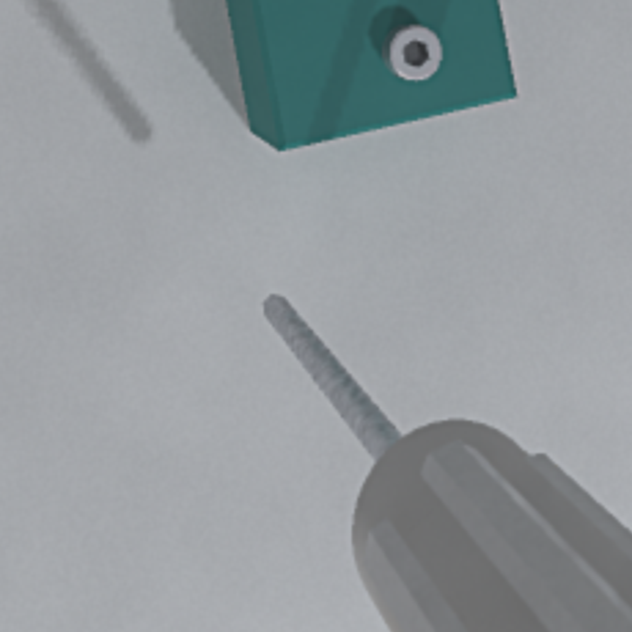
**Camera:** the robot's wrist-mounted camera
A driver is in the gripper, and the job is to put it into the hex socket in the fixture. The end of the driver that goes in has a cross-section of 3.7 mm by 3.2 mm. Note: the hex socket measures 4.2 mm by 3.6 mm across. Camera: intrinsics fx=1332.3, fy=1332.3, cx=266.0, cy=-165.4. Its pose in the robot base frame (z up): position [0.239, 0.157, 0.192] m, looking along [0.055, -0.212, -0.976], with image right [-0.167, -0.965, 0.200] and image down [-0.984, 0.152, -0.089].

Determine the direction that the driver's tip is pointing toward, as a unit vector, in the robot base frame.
[0.00, 0.00, -1.00]
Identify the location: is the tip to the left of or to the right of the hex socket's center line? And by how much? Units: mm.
left, 21.3 mm
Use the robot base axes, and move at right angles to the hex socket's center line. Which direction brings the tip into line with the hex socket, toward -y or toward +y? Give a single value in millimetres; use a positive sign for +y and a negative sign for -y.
-26.9
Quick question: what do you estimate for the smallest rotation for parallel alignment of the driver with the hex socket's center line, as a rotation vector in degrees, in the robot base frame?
[0, 0, 0]
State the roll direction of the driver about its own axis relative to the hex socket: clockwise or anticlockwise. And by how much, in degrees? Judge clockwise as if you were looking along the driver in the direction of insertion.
0°
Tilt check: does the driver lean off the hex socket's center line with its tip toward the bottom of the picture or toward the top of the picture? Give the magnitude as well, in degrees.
0°
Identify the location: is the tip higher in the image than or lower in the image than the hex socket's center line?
lower
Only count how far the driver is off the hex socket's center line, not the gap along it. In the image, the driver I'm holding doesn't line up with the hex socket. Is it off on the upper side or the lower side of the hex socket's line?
lower
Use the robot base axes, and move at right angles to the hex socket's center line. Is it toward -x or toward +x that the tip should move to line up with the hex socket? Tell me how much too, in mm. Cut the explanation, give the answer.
+x, 30.6 mm
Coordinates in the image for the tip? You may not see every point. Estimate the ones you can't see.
[274, 306]
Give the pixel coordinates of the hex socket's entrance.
[416, 53]
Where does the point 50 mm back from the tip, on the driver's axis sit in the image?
[373, 429]
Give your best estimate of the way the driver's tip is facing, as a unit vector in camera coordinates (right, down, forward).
[-0.20, 0.09, 0.98]
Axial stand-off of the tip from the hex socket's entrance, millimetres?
0.1 mm
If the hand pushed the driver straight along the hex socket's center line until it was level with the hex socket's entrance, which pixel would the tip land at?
[274, 305]
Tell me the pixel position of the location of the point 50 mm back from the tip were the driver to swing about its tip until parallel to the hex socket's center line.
[373, 429]
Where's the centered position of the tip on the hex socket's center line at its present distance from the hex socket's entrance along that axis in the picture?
[416, 53]
